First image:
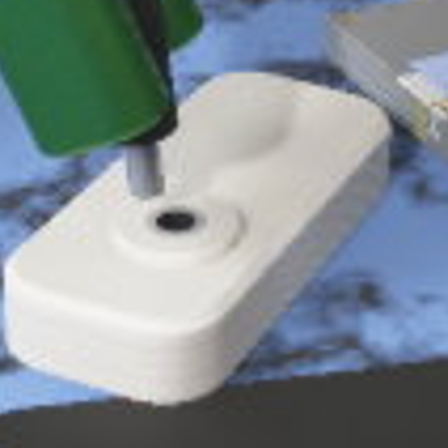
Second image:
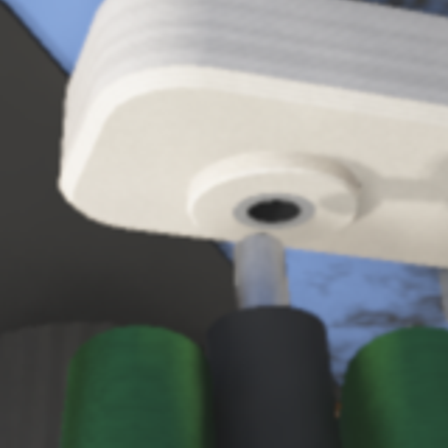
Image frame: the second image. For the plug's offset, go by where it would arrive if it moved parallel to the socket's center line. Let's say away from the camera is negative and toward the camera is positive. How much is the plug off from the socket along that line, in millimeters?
+4.0 mm
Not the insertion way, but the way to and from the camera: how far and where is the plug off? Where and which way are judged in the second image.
4.0 mm too close to the camera
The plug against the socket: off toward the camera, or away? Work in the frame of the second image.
toward the camera
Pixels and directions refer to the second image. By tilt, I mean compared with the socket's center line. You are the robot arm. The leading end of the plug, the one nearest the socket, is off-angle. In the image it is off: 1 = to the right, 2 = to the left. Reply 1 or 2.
2
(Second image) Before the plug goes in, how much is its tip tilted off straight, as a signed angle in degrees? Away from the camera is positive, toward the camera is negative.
+8°
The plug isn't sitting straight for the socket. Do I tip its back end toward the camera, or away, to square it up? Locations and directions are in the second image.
Away
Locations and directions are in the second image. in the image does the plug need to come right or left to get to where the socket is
right
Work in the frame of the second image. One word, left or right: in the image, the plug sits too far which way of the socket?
left
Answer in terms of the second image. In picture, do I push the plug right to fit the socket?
Yes
